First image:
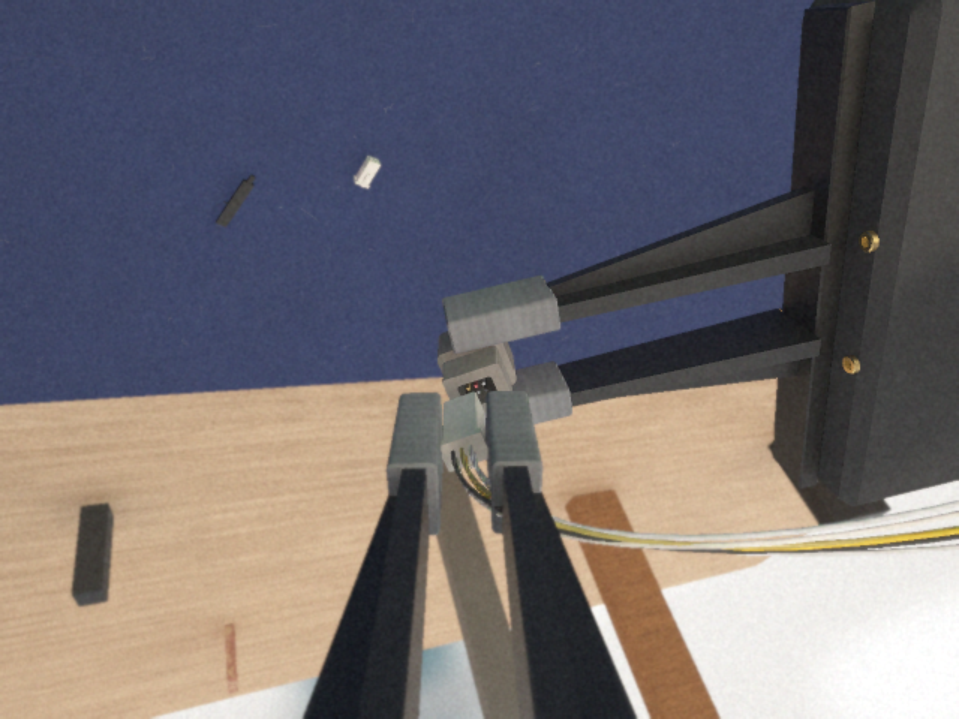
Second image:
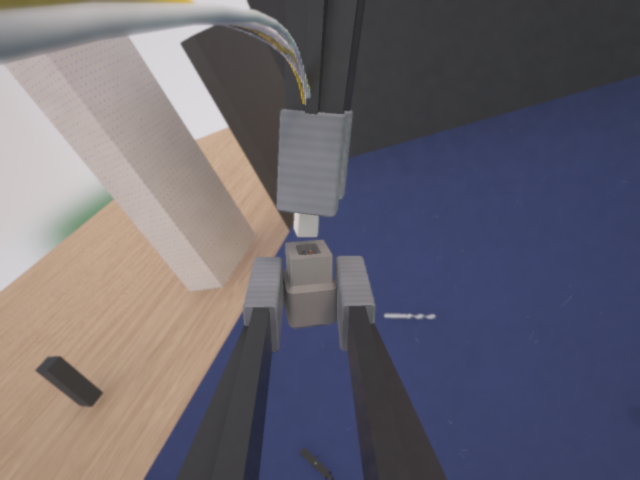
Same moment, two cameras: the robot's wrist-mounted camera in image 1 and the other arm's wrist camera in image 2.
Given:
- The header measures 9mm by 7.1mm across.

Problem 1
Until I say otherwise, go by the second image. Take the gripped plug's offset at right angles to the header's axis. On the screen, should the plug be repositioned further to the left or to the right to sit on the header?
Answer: It should be repositioned further to the right.
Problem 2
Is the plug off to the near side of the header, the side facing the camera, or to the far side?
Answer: far
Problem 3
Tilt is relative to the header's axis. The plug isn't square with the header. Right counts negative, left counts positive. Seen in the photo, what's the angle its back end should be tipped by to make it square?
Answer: 5°
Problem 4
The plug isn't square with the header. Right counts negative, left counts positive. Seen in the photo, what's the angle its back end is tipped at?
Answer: -5°
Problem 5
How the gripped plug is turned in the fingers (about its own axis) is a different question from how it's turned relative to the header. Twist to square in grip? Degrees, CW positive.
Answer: +21°
